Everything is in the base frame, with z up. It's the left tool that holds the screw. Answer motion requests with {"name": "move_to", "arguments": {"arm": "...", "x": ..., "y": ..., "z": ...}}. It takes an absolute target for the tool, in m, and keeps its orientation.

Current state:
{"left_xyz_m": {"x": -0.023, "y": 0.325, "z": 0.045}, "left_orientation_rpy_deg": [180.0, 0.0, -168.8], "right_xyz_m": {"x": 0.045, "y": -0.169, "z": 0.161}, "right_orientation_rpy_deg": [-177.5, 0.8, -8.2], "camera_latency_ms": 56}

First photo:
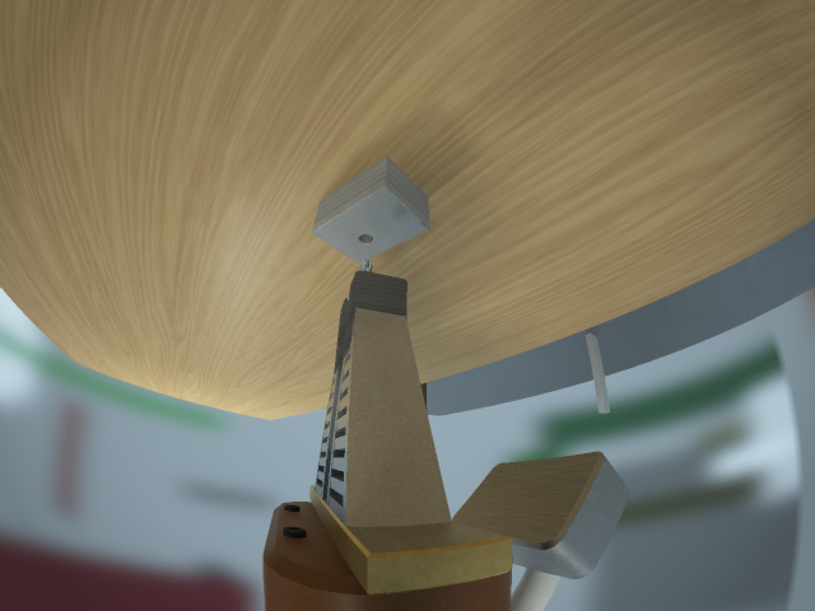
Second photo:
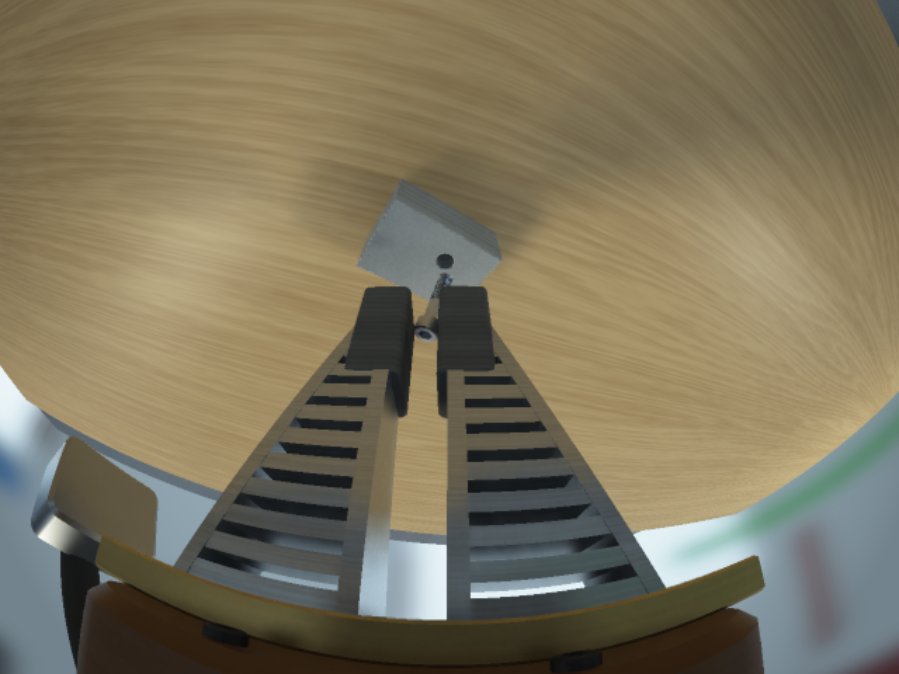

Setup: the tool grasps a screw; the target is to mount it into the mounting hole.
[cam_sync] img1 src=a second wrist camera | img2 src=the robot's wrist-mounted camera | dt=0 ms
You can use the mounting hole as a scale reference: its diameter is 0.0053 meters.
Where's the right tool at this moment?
{"x": 0.045, "y": -0.169, "z": 0.161}
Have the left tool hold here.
{"name": "move_to", "arguments": {"arm": "left", "x": -0.023, "y": 0.325, "z": 0.045}}
